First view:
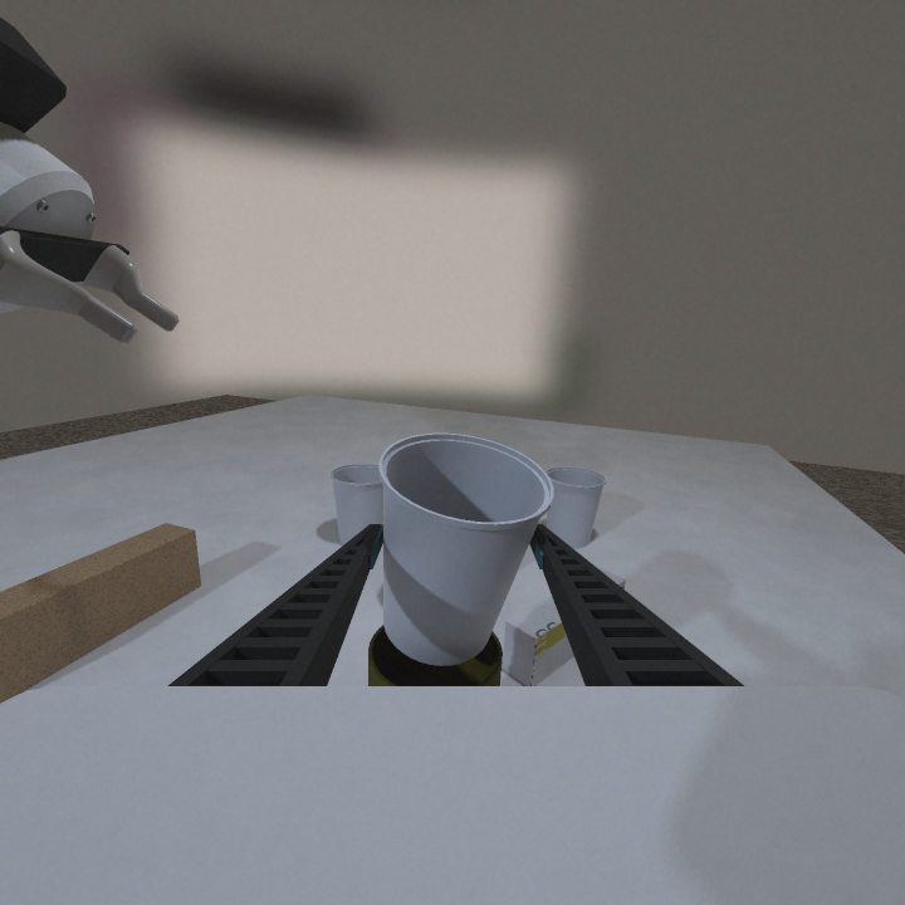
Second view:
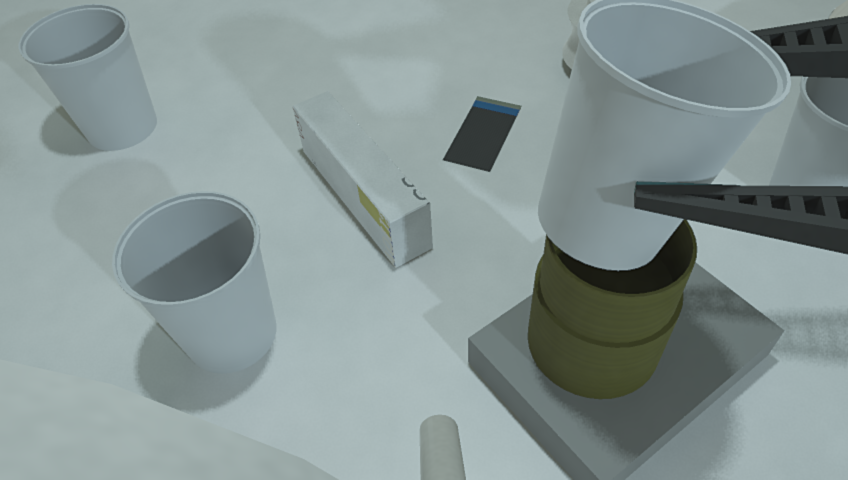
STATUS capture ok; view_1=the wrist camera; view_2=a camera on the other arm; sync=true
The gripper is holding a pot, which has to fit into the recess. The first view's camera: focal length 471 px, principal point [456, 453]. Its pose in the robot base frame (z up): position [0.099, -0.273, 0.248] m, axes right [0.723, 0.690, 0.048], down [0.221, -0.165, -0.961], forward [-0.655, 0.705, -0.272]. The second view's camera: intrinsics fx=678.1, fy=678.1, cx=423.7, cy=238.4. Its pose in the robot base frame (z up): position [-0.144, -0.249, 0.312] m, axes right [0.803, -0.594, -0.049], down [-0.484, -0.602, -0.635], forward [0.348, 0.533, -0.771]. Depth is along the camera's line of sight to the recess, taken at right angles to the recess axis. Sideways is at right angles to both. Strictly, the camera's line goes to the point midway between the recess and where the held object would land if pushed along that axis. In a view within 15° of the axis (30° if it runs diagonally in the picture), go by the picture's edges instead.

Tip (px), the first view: [437, 619]
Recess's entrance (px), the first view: [435, 646]
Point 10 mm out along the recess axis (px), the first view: [436, 624]
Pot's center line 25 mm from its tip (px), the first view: [447, 570]
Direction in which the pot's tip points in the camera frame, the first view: [-0.16, 0.88, 0.45]
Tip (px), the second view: [598, 223]
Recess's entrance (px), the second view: [621, 237]
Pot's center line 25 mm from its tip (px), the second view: [625, 166]
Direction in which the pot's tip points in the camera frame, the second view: [-0.16, 0.69, 0.71]
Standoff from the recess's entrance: 6 mm
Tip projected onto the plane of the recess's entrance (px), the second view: [595, 234]
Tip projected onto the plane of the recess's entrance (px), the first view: [436, 632]
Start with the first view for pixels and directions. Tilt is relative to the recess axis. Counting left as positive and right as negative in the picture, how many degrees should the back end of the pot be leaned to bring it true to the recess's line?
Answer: 7°
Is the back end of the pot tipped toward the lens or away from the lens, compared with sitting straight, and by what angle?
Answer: Toward the lens, 11°
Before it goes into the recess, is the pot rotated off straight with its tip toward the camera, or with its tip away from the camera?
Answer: It's rotated with its tip away from the camera.
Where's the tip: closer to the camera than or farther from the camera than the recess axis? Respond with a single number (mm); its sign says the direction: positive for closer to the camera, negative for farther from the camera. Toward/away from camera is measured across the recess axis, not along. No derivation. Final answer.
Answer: -8
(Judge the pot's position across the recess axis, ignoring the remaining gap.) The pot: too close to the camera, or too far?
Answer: Too far
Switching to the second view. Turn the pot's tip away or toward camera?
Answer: away
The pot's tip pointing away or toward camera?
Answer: toward
